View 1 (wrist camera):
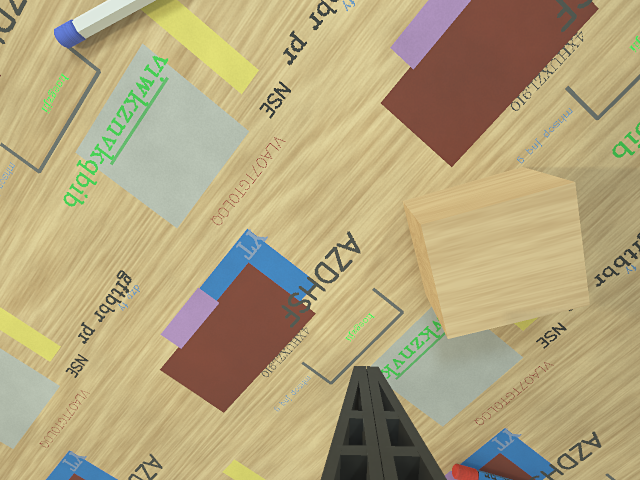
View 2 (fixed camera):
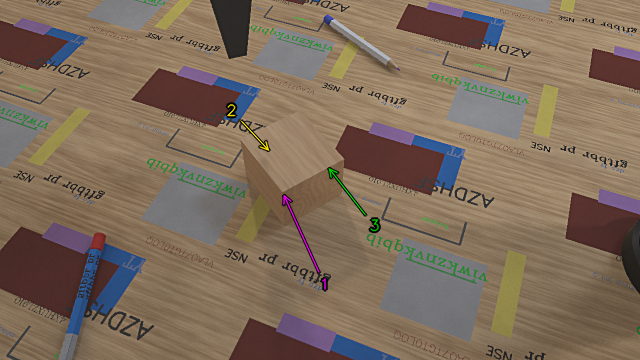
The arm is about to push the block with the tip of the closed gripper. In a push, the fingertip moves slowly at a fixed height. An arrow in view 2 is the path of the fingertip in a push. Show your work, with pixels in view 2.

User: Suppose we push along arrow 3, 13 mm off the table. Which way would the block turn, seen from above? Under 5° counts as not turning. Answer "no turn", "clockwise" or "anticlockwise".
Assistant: Center of mass: (292, 167)
Path: (365, 214) to (329, 168)
Looking along the push, its line passes 28 mm right of the center of mass.
Pushing on the right turns it counterclockwise.
Answer: anticlockwise
